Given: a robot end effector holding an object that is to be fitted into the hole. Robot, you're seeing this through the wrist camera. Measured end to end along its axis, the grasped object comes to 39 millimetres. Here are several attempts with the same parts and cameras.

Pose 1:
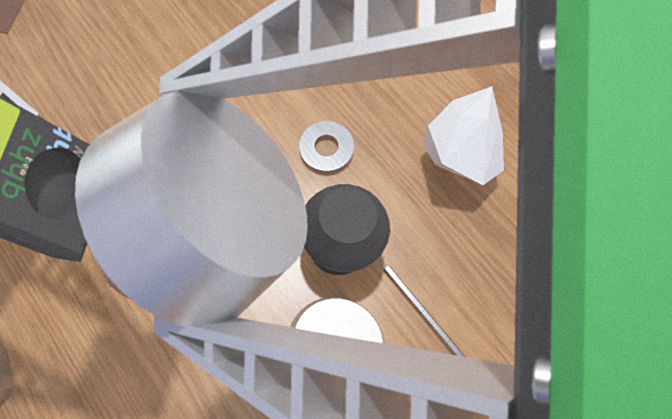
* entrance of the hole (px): [59, 183]
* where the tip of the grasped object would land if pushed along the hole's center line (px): [60, 251]

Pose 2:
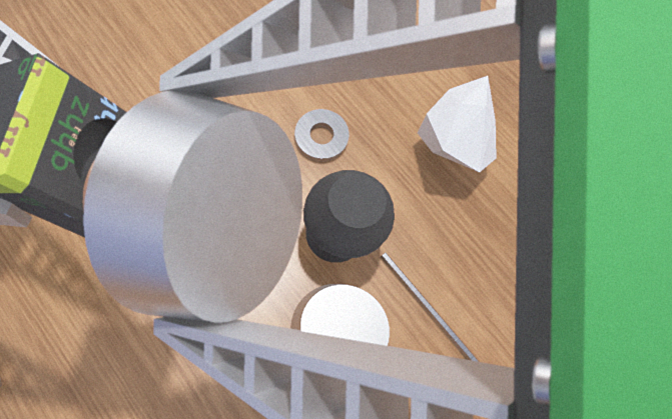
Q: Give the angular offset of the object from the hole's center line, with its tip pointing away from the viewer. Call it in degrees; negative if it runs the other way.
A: 1
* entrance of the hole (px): [106, 156]
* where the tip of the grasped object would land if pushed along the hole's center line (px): [85, 190]

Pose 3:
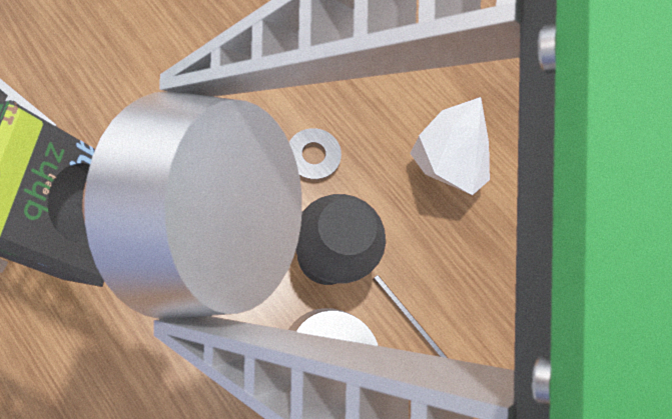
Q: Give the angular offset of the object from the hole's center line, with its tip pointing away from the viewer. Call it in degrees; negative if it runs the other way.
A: 0
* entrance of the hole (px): [82, 202]
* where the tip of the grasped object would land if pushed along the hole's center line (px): [82, 202]

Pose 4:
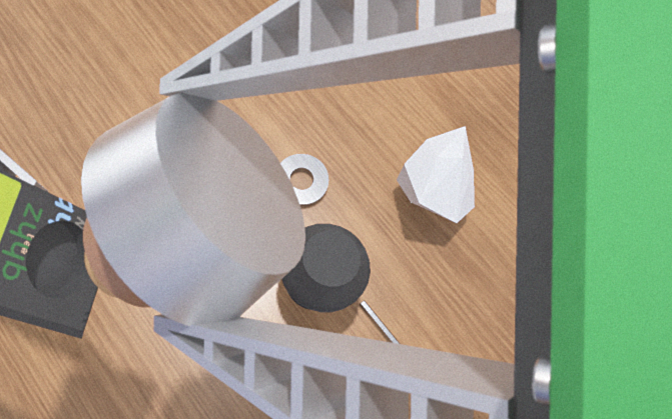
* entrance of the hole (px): [60, 259]
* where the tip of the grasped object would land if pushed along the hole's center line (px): [60, 258]

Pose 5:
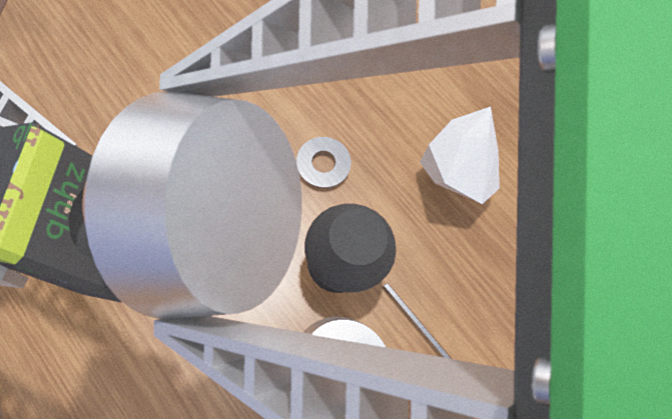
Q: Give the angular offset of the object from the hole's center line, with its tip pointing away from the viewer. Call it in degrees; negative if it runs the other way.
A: -1
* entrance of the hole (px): [102, 220]
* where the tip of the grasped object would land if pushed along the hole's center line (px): [85, 202]
